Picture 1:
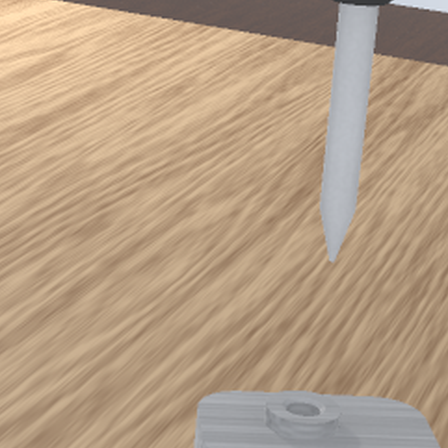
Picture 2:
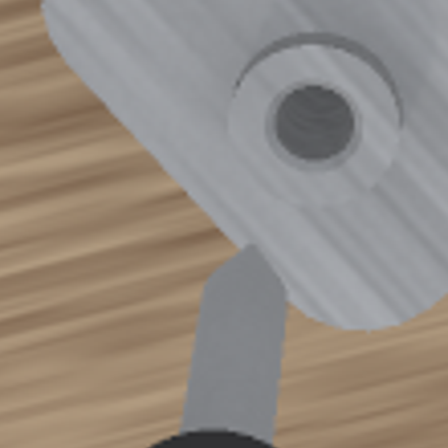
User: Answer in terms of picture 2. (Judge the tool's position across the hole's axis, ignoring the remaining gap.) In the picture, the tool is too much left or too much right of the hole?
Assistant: Too much left
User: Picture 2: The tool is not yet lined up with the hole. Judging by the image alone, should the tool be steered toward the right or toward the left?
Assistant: Toward the right
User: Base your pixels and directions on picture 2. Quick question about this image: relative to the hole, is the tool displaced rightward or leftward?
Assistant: It's displaced leftward.
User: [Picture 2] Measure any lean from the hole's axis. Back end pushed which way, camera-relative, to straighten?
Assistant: Toward the camera.
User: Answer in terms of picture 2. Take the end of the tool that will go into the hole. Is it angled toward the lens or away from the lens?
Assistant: Toward the lens
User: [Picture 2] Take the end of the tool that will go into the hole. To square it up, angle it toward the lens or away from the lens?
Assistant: Away from the lens
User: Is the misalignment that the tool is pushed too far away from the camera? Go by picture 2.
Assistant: Yes
